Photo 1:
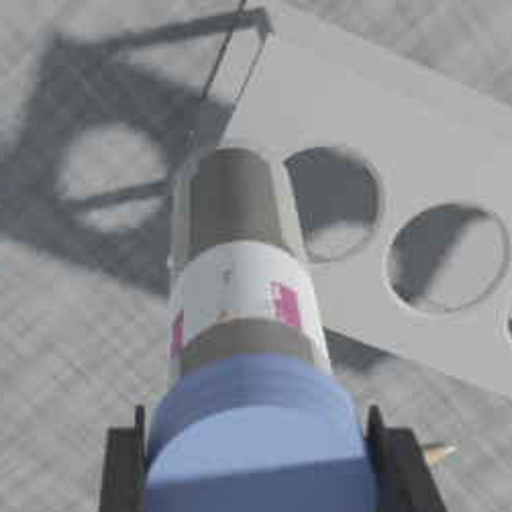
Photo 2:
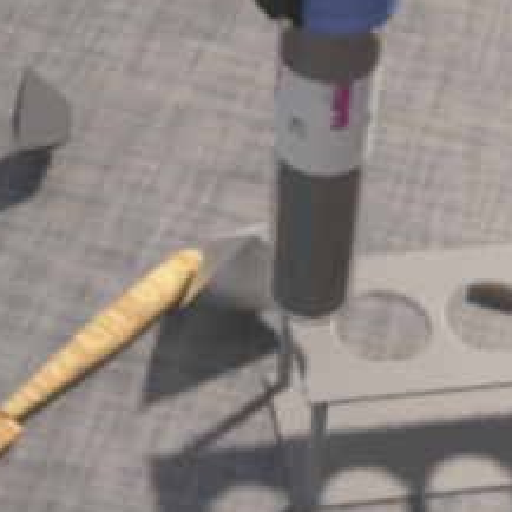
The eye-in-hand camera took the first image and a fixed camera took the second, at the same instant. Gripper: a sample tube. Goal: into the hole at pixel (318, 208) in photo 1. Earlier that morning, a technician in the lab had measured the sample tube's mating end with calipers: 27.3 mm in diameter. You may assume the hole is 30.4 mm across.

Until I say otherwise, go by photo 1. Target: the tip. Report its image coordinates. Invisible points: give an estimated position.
[232, 194]

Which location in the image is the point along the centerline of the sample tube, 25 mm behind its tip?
[235, 236]

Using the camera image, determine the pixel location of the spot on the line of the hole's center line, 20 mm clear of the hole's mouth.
[328, 238]

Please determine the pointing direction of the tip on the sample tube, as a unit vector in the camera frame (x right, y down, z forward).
[0.02, -0.59, 0.81]

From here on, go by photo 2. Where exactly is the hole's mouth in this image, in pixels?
[381, 326]

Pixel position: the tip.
[309, 294]

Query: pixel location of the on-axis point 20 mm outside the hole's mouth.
[388, 281]

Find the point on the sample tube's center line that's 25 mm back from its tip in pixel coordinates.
[314, 234]

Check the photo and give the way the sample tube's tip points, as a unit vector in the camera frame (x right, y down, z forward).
[-0.06, 0.53, 0.85]

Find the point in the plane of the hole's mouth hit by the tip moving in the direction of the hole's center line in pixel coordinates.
[306, 332]

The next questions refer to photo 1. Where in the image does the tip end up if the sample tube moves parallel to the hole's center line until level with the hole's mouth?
[228, 170]

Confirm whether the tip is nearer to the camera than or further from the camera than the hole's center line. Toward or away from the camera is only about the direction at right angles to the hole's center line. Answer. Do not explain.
nearer

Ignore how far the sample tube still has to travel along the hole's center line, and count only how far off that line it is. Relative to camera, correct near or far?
Far

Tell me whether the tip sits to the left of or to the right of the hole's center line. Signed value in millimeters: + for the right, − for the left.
-19.5

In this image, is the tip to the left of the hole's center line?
yes

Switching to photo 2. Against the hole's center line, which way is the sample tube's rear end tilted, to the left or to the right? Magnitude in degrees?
0°
